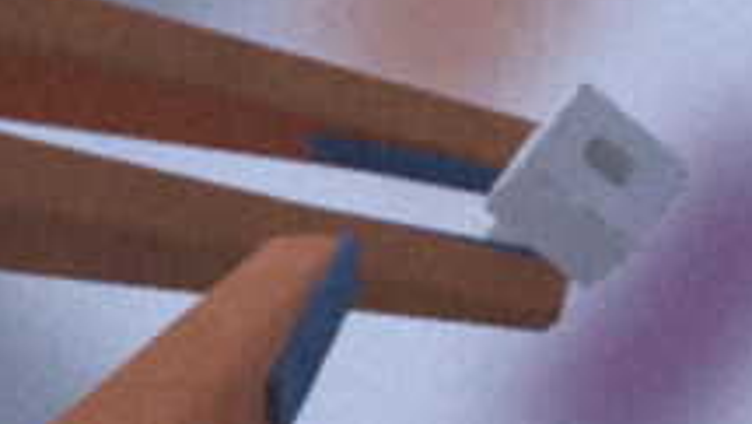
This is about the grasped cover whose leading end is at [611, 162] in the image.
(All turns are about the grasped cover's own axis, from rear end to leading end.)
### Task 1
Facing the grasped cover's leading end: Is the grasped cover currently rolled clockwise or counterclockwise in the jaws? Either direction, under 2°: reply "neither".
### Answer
clockwise
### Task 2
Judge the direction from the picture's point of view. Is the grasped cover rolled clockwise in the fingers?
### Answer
yes
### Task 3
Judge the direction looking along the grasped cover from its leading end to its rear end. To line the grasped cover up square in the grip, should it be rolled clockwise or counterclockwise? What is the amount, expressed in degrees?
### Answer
counterclockwise, 18°
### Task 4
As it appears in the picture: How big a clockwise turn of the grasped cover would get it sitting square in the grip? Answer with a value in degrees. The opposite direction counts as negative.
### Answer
-18
